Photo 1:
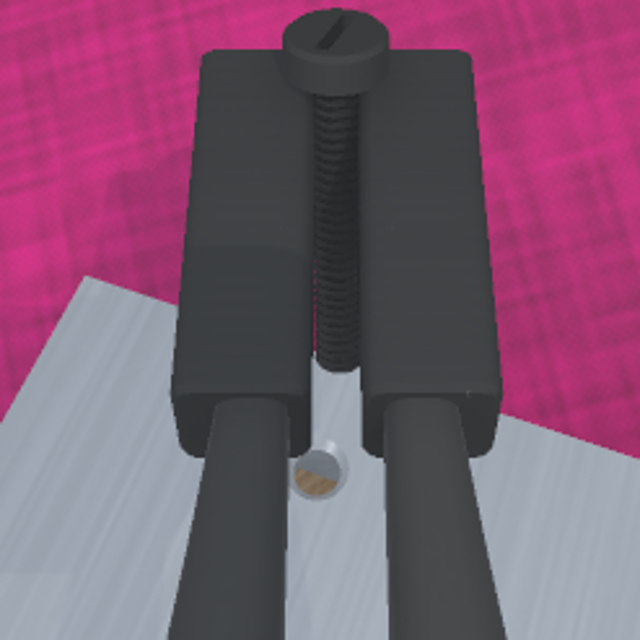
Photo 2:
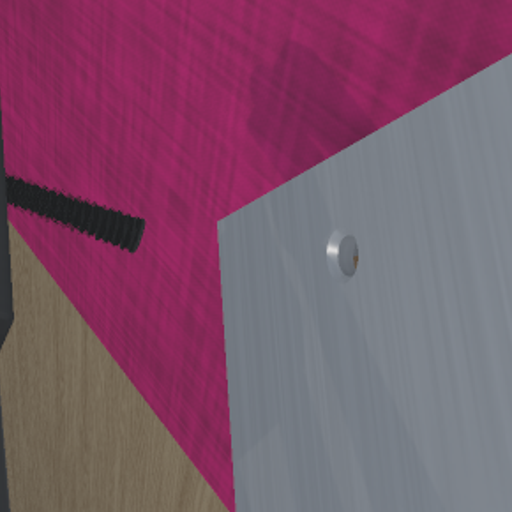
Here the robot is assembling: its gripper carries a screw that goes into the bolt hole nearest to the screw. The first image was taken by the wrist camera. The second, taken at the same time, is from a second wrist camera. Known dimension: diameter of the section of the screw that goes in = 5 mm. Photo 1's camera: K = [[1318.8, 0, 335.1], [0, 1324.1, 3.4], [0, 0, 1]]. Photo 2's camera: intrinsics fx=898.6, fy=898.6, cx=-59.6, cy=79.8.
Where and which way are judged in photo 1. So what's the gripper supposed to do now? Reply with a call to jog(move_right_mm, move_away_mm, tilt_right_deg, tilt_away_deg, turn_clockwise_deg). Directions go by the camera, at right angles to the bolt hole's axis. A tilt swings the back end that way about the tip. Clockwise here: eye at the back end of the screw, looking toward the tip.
jog(-2.6, 2.1, 0, -18, 0)
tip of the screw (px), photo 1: (339, 358)
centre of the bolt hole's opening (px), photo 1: (316, 468)
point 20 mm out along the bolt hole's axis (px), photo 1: (314, 387)
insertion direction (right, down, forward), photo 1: [0.00, 0.69, 0.72]
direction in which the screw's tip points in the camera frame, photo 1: [0.01, 0.88, 0.47]
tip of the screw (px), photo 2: (139, 236)
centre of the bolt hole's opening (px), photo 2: (342, 255)
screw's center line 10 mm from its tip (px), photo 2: (66, 210)
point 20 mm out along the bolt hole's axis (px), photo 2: (203, 241)
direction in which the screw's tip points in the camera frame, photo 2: [0.94, 0.33, -0.11]
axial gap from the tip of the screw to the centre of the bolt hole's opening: 30.1 mm
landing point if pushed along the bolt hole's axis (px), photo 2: (356, 257)
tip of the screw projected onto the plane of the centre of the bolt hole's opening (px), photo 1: (339, 485)
